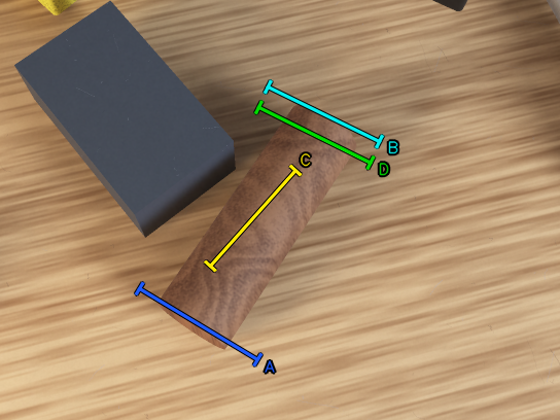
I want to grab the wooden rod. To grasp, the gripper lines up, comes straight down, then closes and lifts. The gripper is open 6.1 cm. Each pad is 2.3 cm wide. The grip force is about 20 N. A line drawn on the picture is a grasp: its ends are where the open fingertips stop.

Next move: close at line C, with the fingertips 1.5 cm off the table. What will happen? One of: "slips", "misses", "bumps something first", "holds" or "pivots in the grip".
bumps something first
